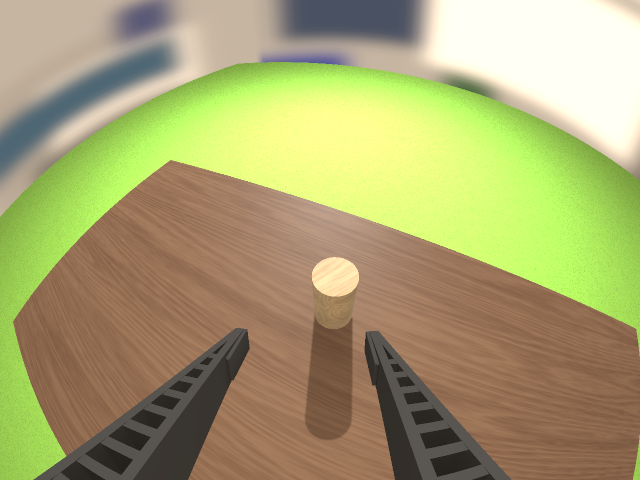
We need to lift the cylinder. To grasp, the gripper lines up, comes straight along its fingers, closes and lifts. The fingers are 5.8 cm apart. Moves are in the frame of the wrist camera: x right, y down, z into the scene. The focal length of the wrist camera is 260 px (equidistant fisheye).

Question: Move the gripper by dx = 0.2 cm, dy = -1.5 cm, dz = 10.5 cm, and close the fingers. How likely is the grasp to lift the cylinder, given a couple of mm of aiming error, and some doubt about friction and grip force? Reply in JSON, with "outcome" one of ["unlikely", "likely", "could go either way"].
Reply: {"outcome": "unlikely"}
